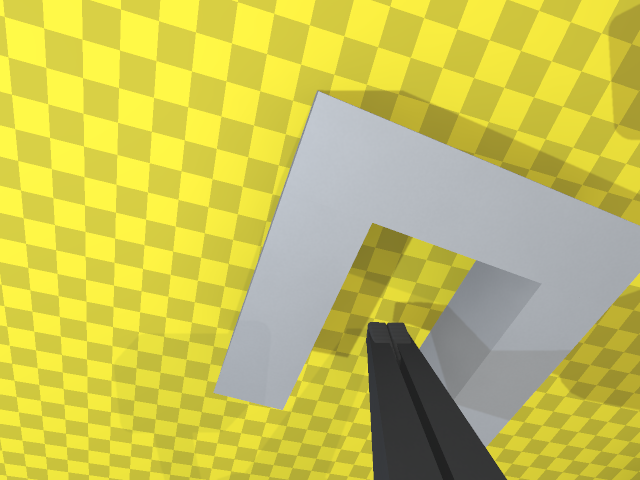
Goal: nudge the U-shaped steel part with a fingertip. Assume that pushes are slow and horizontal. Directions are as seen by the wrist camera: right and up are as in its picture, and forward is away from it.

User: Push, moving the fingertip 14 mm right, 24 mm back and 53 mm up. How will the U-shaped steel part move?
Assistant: It slides along with almost no turn.
